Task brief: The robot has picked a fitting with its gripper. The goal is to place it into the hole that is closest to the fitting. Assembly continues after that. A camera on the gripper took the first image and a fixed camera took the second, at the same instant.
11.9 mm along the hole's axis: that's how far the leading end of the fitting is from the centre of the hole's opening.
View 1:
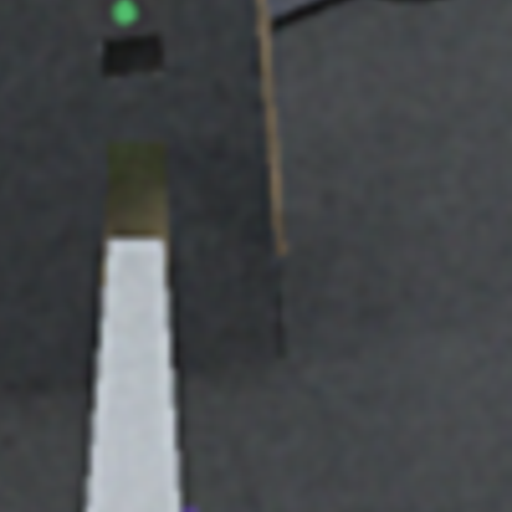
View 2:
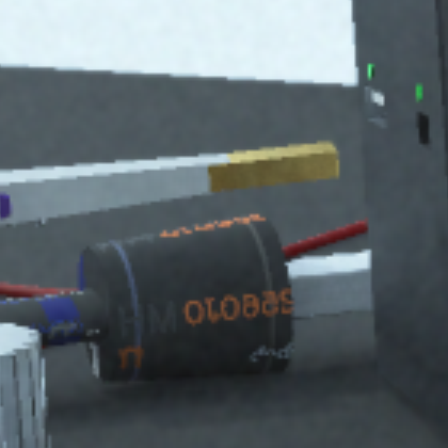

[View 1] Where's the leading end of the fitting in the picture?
(136, 155)
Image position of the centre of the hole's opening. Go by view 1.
(131, 56)
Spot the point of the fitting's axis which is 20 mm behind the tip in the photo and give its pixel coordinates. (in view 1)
(135, 306)
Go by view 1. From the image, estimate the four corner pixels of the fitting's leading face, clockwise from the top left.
(107, 139), (166, 139), (165, 171), (107, 170)
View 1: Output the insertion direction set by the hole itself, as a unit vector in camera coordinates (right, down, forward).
[-0.03, -0.67, 0.74]
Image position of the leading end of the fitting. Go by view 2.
(335, 159)
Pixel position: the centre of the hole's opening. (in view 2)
(423, 130)
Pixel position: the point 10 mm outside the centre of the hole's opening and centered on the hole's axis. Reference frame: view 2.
(348, 137)
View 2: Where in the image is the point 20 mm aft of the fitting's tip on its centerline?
(182, 177)
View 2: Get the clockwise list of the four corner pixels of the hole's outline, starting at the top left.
(417, 112), (427, 117), (430, 149), (419, 143)
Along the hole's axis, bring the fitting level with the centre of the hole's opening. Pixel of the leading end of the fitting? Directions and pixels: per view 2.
(424, 150)
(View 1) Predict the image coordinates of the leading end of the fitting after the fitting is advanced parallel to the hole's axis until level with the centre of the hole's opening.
(131, 80)
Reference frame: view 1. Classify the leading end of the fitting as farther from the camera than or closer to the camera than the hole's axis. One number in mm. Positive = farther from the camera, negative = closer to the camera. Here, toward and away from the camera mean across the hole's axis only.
+2.7
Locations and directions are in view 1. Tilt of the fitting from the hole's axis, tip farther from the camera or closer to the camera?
closer
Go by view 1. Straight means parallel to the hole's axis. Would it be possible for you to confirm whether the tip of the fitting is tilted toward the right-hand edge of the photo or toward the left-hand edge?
It is tilted toward the right-hand edge.
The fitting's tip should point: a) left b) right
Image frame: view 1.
a
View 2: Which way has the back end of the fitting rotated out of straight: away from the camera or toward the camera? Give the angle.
Away from the camera, 3°
